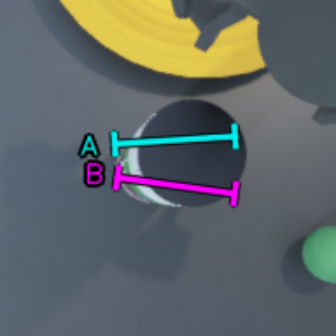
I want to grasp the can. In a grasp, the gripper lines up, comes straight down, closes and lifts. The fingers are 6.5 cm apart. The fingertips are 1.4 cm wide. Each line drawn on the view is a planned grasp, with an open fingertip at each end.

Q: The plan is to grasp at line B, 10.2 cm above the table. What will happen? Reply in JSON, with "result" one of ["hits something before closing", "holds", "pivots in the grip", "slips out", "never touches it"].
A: {"result": "holds"}
